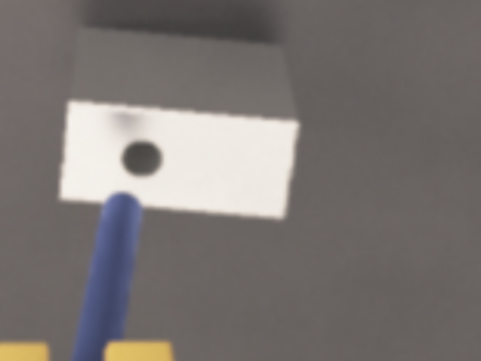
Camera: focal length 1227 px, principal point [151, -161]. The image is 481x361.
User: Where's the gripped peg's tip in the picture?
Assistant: [122, 208]
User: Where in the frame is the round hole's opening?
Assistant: [142, 158]
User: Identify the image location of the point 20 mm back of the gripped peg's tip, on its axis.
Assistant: [107, 292]
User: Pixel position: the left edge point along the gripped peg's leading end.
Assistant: [103, 207]
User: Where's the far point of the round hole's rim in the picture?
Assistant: [141, 177]
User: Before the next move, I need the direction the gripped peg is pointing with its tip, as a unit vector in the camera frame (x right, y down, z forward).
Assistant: [0.08, -0.29, 0.95]
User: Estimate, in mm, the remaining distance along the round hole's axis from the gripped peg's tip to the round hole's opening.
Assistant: 13.5 mm
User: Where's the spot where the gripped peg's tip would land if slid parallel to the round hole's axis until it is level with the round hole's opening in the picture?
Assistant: [124, 160]
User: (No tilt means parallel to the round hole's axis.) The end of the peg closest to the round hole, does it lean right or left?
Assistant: It leans right.
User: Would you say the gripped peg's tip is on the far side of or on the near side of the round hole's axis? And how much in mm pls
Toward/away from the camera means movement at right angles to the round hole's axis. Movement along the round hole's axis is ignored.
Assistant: Far side, 0.4 mm
